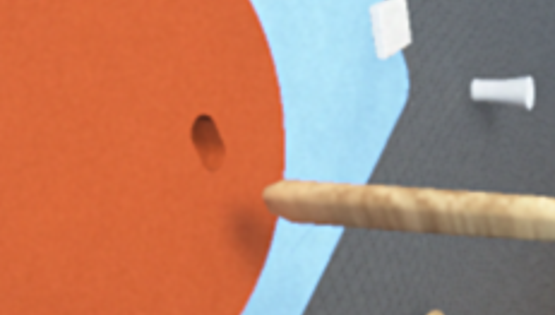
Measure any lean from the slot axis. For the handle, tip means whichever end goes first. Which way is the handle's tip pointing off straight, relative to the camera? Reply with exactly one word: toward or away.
away
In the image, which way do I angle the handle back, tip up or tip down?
Tip down
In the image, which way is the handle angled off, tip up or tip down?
Tip up
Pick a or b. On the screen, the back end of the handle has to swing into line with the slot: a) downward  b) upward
b
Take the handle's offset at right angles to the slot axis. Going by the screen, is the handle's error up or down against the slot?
The error is down on the screen.
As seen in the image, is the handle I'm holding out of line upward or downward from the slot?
downward
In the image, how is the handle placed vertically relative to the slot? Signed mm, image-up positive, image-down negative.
-11 mm
